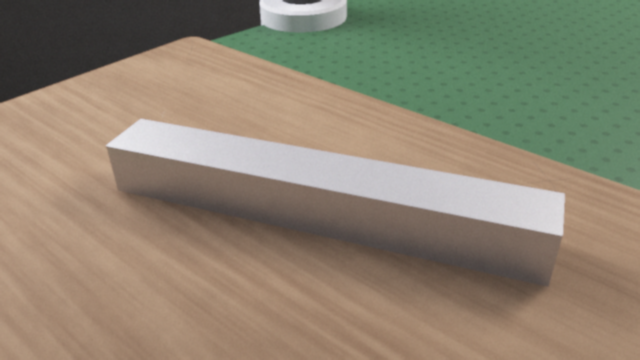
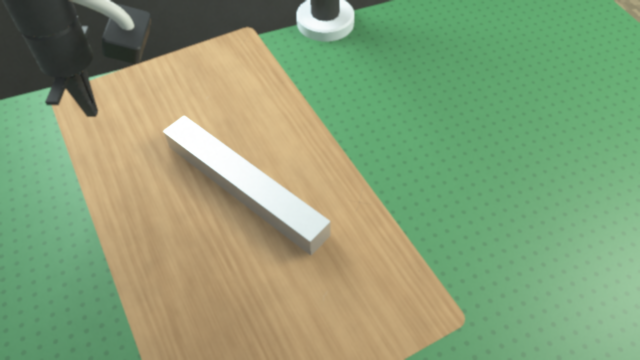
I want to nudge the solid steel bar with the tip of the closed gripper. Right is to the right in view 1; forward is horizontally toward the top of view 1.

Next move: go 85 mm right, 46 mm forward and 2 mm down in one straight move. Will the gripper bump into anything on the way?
No
